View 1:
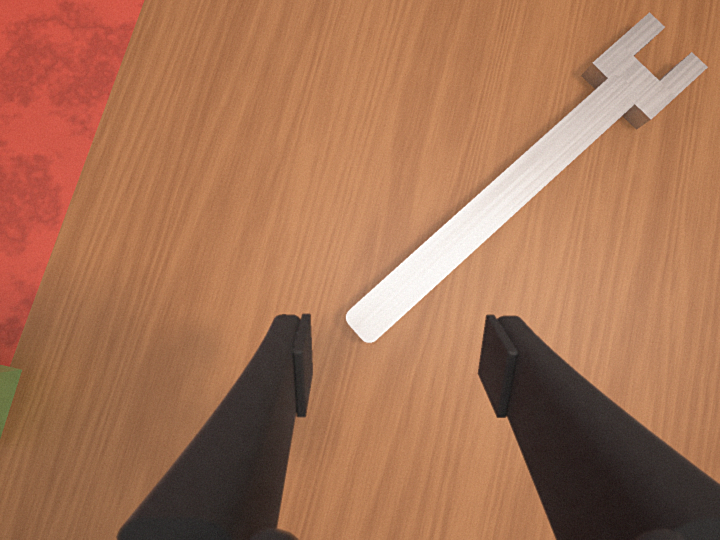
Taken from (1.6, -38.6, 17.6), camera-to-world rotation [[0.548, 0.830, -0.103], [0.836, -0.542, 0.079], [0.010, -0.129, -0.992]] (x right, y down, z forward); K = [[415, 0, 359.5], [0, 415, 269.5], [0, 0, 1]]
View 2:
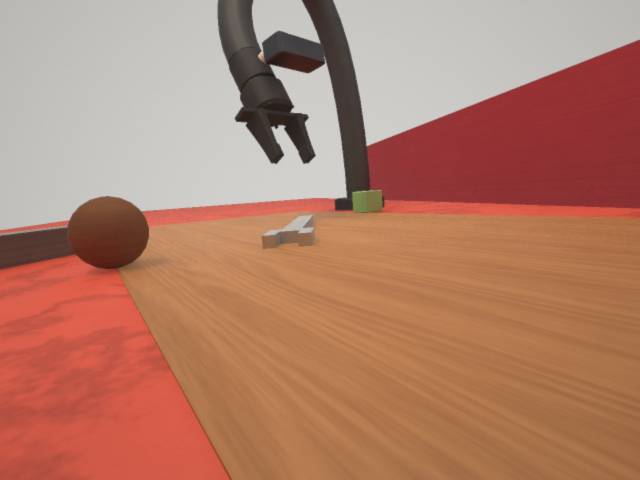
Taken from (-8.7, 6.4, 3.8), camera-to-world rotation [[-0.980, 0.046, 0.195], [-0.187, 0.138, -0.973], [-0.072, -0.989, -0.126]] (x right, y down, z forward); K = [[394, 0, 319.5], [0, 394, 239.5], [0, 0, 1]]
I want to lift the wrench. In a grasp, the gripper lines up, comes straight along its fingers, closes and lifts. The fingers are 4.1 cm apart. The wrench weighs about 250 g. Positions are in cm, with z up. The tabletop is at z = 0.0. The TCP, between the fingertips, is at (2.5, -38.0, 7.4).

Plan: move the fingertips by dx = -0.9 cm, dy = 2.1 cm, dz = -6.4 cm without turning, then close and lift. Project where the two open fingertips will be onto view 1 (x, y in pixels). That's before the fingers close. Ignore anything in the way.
(360, 288) and (463, 288)

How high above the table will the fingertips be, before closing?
1.0 cm

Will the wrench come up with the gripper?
No
